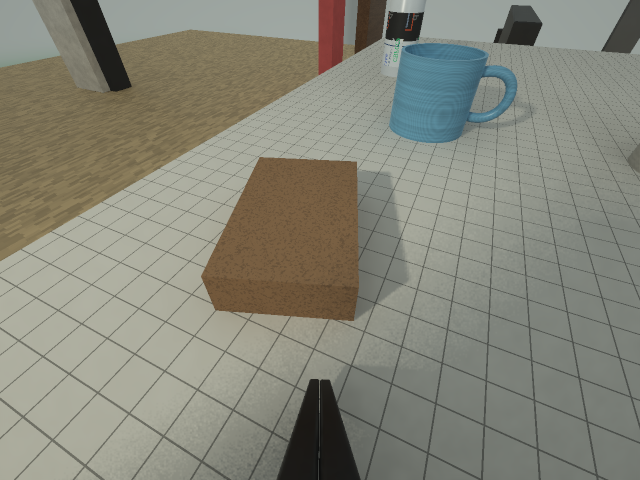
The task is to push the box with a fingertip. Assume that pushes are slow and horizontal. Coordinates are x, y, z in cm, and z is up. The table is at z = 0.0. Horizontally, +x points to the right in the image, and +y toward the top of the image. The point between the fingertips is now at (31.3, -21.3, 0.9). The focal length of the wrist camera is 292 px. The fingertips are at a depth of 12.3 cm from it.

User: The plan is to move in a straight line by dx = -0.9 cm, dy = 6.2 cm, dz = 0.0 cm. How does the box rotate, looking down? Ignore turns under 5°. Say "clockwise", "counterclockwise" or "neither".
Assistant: neither

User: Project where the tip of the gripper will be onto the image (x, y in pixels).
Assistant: (304, 277)

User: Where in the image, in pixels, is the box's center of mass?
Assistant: (297, 223)

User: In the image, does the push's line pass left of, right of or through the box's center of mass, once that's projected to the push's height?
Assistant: Through it
